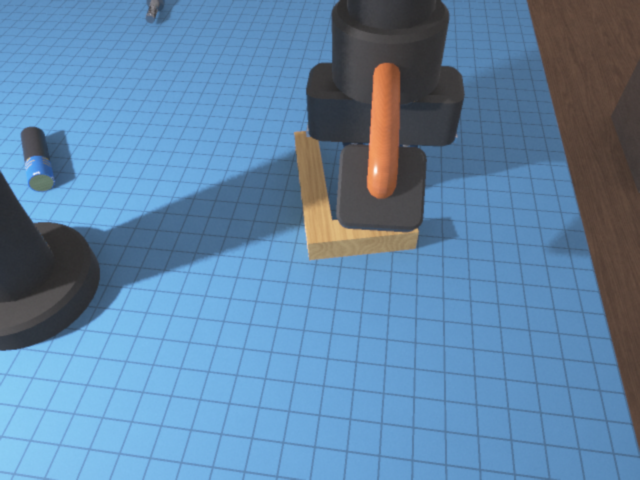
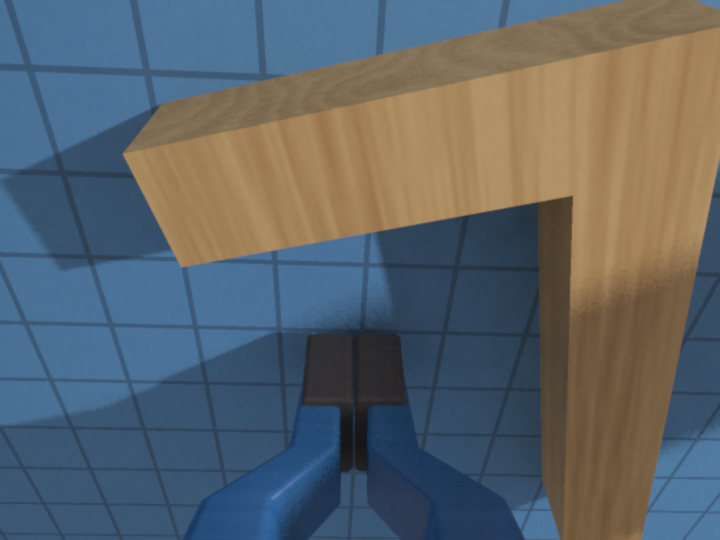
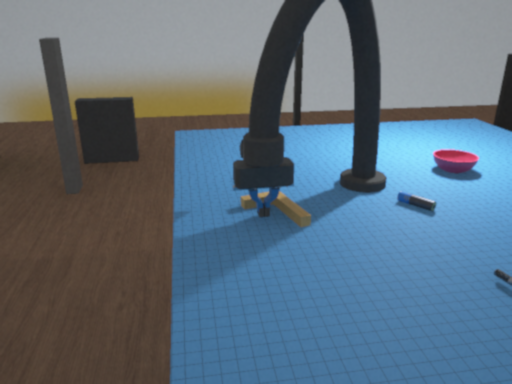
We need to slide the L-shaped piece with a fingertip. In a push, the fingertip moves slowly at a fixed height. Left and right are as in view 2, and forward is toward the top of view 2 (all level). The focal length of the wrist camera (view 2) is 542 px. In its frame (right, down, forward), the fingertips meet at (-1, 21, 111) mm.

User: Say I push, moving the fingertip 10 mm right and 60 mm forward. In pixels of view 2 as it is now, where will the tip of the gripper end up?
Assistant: (421, 68)

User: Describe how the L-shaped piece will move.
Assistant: It slides, and turns clockwise by about 20° (seen from above).
